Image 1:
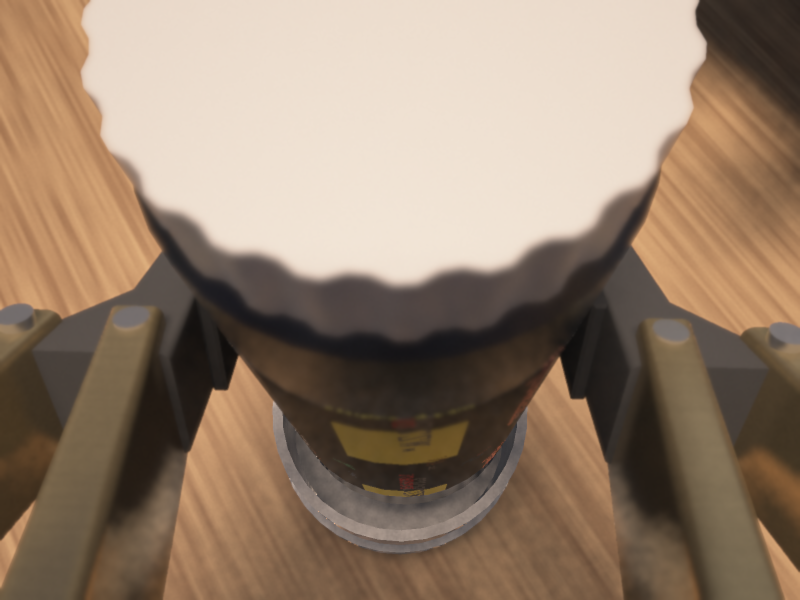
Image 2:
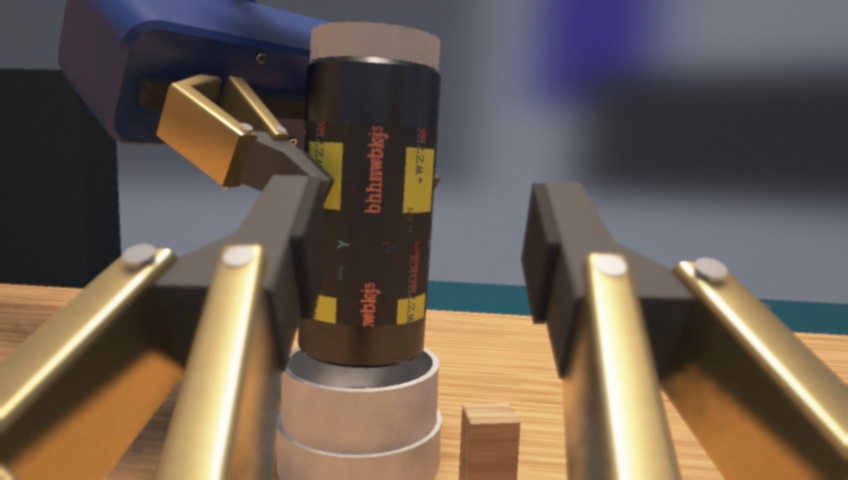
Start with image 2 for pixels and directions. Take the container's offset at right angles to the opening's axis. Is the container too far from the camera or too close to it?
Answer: Too close to the camera, by 1.7 mm.
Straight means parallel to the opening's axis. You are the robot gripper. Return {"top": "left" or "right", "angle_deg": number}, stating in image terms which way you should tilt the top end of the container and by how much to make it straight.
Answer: {"top": "left", "angle_deg": 2}
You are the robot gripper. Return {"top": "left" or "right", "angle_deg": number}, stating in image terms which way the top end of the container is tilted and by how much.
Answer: {"top": "right", "angle_deg": 2}
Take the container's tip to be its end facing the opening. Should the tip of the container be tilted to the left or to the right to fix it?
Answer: The tip should be tilted to the right.
